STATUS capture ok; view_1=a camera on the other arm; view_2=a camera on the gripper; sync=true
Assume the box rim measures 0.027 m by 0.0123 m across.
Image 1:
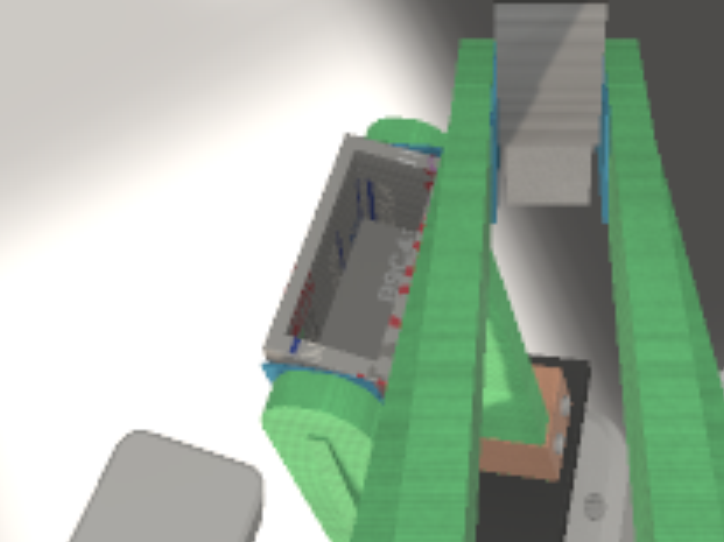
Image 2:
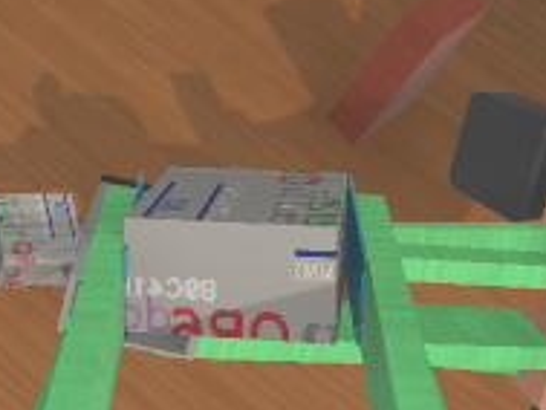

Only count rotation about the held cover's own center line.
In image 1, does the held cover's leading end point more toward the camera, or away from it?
toward

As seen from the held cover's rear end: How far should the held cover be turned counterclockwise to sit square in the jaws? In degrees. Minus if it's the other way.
-2.1
